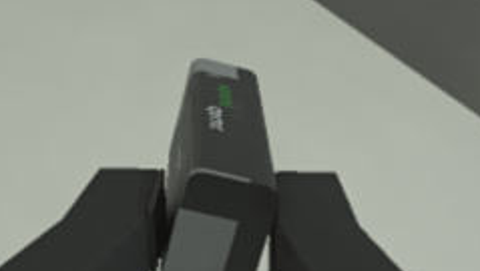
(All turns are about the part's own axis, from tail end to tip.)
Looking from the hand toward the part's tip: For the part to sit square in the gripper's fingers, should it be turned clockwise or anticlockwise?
anticlockwise
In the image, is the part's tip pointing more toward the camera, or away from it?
away
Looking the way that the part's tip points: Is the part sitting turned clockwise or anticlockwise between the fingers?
clockwise
